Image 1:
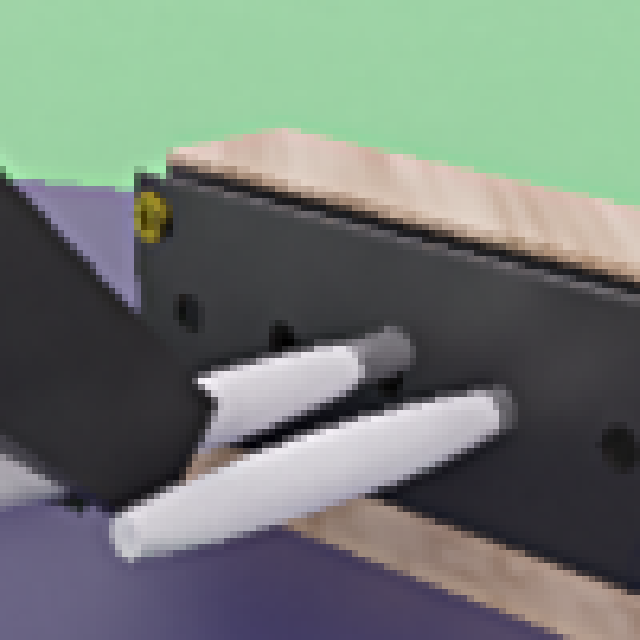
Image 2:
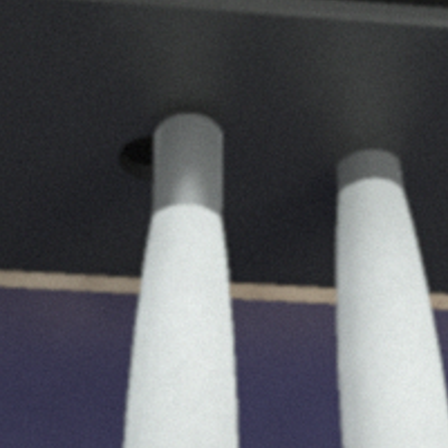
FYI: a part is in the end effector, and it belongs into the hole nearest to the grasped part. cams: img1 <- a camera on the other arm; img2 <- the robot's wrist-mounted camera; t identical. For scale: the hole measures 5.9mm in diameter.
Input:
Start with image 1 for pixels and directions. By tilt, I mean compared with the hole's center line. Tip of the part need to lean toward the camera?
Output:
No
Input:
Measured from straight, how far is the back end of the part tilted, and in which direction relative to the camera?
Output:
3°, away from the camera
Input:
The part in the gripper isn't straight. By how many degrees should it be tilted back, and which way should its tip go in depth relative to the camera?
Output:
3°, tip away from the camera
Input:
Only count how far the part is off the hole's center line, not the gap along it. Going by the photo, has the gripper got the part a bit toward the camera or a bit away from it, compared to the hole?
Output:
A bit toward the camera, 4 mm.
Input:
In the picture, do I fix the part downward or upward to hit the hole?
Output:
Fix it downward in the picture.
